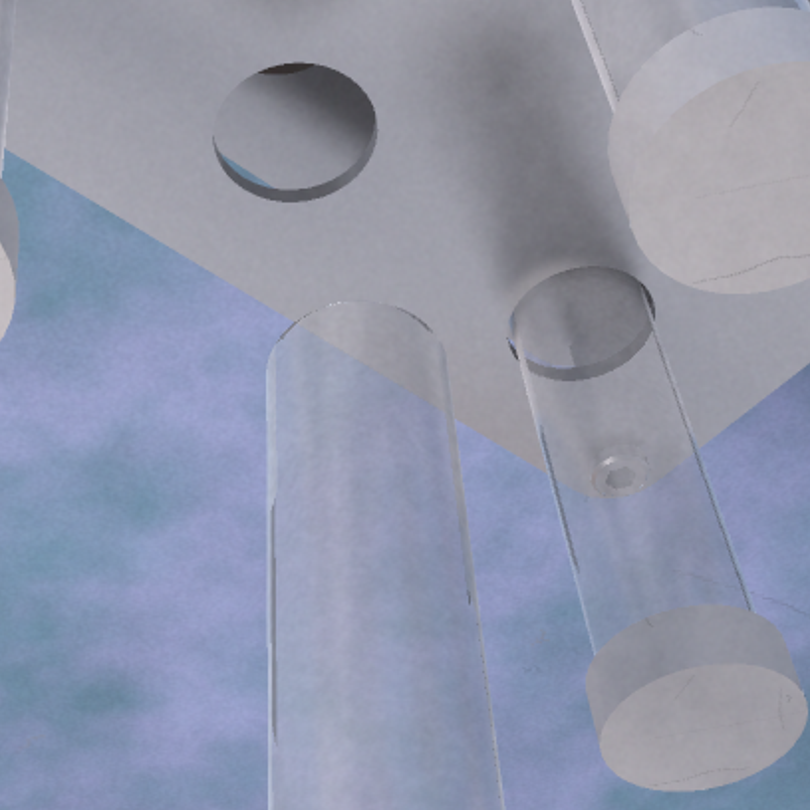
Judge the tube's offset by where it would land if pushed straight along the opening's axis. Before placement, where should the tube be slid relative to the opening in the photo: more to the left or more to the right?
It should be slid more to the left.
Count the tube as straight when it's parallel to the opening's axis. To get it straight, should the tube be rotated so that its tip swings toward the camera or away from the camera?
Toward the camera
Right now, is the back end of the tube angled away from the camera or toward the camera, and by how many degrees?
Toward the camera, 2 degrees
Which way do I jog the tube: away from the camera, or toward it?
away
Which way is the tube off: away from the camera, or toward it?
toward
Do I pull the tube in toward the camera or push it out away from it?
Push it out away from the camera, 0.7 mm.
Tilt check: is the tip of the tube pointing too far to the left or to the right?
right
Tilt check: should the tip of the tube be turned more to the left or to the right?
left
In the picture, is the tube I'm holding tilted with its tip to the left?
No
